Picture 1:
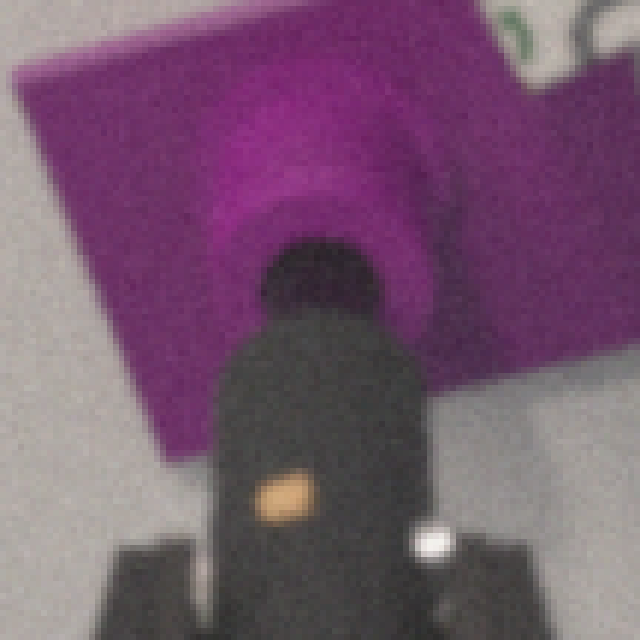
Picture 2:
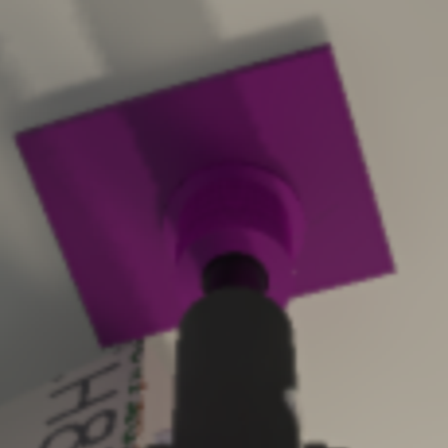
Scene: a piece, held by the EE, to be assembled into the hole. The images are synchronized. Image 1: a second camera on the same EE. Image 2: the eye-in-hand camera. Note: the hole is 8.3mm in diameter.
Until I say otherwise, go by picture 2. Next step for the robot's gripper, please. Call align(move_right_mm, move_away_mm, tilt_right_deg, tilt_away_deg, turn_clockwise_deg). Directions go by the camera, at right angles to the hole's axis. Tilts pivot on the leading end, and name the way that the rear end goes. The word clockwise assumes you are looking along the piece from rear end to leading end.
align(0.0, 0.1, 0, 0, 0)
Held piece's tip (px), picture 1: [321, 294]
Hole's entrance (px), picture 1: [321, 292]
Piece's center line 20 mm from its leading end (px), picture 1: [321, 447]
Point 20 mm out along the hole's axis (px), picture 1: [321, 444]
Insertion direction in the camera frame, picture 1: [0.02, -0.63, 0.78]
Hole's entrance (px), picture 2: [234, 281]
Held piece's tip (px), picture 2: [234, 281]
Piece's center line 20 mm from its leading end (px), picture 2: [235, 360]
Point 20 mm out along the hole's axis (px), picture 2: [236, 360]
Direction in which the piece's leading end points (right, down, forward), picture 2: [0.01, -0.63, 0.78]
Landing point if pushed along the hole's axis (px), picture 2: [234, 280]
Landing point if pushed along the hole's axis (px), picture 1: [321, 293]

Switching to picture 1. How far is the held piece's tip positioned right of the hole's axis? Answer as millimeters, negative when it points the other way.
0
